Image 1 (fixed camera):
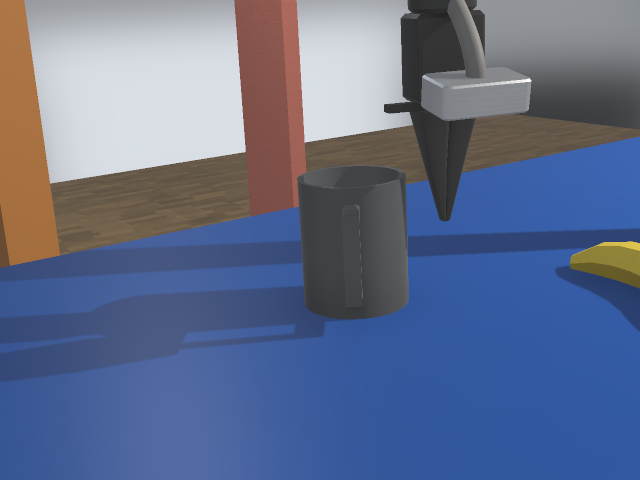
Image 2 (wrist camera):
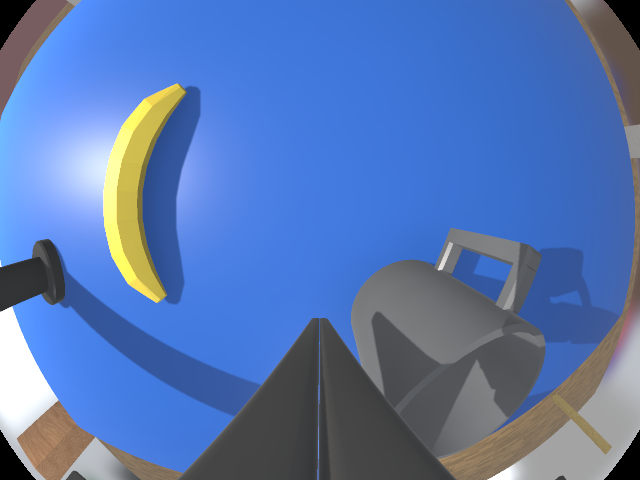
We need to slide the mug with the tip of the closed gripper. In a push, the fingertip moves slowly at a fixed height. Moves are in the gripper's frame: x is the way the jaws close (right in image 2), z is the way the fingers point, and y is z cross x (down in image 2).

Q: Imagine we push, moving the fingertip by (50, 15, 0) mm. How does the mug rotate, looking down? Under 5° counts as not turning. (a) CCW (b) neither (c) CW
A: b

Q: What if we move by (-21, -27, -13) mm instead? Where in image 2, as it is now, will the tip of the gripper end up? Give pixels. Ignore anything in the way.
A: (257, 268)
